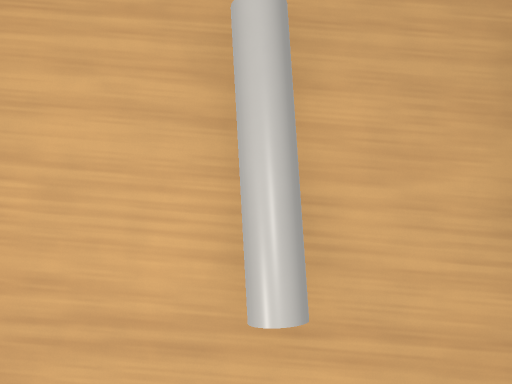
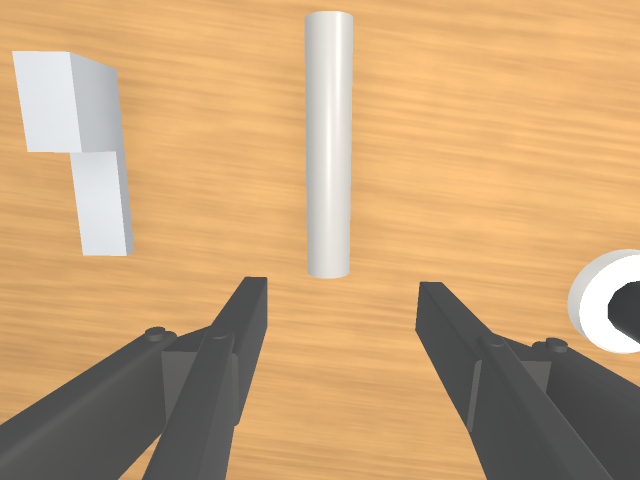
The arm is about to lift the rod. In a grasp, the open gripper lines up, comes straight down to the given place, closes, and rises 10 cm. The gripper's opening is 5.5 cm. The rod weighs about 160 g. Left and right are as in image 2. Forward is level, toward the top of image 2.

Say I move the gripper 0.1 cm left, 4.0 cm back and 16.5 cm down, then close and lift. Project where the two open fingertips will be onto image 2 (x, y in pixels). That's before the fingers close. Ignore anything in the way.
(294, 268) and (363, 270)

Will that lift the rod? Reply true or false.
false

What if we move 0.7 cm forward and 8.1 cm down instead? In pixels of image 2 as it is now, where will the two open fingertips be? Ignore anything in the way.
(285, 233) and (383, 236)

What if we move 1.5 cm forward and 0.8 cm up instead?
(263, 270) and (425, 275)

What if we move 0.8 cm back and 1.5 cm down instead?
(272, 306) and (407, 310)
